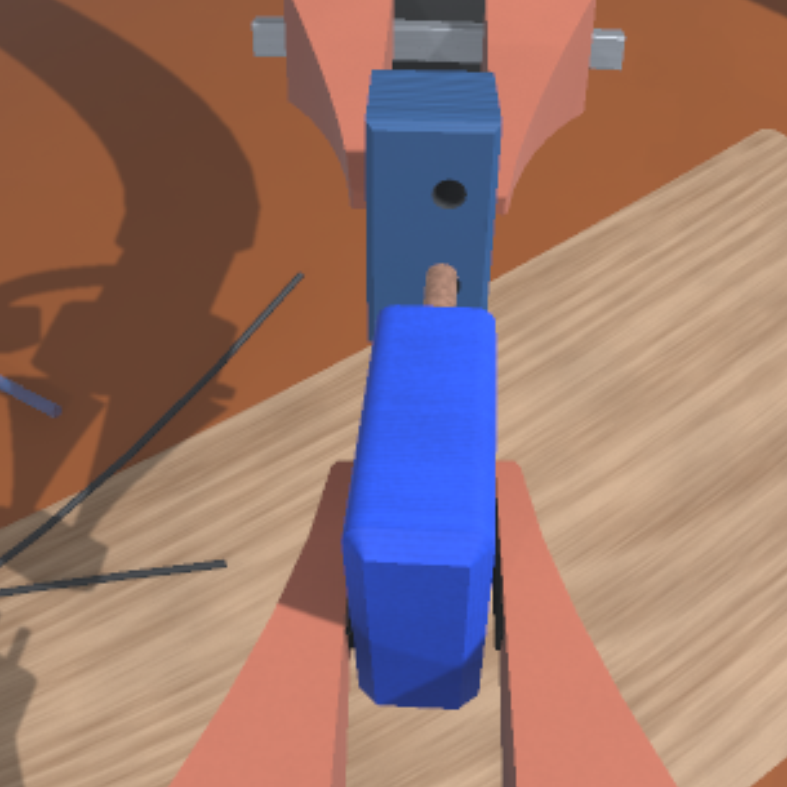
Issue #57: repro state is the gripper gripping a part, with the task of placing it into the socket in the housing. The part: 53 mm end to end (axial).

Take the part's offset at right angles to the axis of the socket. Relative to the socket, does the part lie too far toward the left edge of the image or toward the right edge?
It lies too far toward the left edge.
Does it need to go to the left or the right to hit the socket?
right
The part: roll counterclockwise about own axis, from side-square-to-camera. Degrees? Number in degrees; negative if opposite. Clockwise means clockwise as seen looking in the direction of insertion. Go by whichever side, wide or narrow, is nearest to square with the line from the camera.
2
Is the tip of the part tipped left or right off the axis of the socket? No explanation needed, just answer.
right
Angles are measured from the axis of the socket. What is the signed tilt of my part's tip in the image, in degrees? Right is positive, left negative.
3°
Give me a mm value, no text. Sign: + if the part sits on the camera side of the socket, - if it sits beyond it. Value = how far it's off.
1.4
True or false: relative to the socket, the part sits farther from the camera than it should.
False
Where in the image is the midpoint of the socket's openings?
(446, 242)
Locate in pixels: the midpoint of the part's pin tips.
(441, 324)
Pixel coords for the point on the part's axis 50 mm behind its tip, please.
(418, 622)
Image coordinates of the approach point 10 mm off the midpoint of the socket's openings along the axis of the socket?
(448, 278)
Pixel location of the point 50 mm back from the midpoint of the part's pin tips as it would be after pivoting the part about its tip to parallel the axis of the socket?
(445, 621)
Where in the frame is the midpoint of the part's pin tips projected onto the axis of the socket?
(449, 331)
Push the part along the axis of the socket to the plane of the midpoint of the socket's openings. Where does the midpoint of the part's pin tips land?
(439, 235)
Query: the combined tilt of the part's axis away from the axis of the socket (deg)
3 degrees
